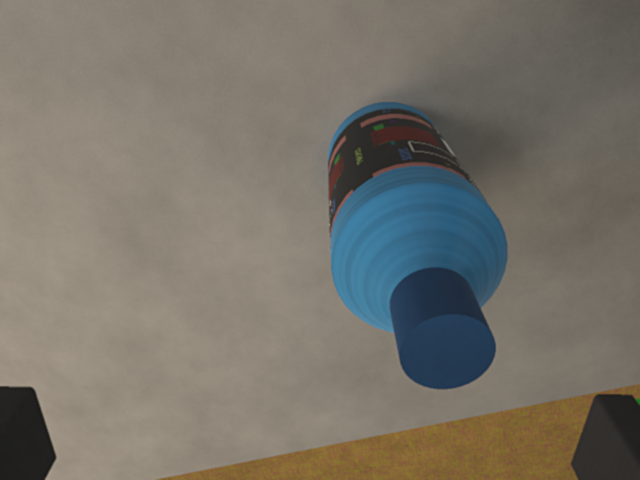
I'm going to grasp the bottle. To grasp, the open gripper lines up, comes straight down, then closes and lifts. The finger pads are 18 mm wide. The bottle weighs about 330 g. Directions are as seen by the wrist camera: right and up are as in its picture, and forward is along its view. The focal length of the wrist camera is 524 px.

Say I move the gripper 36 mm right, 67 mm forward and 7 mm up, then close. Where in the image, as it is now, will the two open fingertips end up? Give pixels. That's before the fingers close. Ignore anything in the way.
(261, 331) and (588, 336)

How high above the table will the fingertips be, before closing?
149 mm

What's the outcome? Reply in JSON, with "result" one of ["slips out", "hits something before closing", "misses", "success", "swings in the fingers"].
{"result": "success"}
